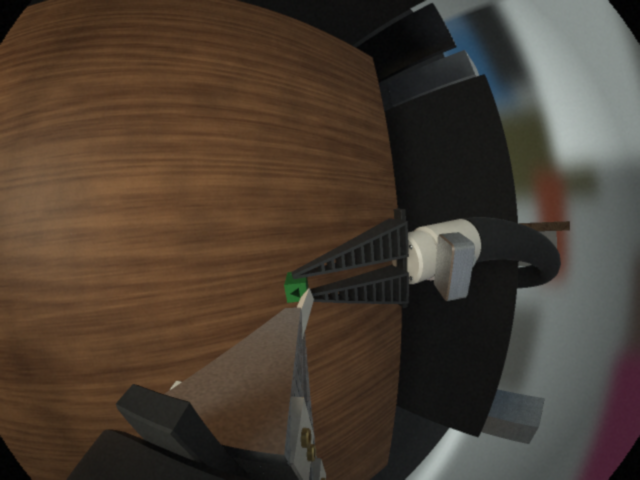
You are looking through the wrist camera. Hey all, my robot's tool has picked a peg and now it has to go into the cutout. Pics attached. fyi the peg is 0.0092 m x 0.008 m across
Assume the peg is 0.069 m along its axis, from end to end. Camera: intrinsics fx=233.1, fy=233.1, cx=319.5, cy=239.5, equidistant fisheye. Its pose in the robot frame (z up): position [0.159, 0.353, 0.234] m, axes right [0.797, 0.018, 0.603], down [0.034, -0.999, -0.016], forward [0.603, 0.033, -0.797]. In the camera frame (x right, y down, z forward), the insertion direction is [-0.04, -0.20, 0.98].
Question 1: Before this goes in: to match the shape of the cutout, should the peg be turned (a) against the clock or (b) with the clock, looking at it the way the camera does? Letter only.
b
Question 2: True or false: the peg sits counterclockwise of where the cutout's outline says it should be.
True.
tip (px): (308, 294)
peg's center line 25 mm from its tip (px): (303, 308)
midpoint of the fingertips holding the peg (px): (295, 321)
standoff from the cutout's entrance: 27.8 mm
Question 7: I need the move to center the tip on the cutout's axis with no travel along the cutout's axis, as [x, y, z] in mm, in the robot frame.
[-6.7, -11.4, -7.8]
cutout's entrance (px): (296, 293)
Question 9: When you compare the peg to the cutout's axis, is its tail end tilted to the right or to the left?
left
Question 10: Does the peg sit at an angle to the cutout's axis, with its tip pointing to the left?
no
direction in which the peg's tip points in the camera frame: [0.08, -0.12, 0.99]
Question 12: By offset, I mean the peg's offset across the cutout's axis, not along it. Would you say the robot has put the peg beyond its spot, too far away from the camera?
No
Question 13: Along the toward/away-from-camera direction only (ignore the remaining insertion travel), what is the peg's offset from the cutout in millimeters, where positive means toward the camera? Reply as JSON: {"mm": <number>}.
{"mm": 12.2}
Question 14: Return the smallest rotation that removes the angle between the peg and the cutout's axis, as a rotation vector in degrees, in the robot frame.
[2, 7, 4]
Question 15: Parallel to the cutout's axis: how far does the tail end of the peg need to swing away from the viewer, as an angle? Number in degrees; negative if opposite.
3.7
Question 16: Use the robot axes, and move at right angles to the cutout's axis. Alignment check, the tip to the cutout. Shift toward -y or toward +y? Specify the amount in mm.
-y, 11.4 mm
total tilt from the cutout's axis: 8.2 degrees
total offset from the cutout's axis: 15.3 mm
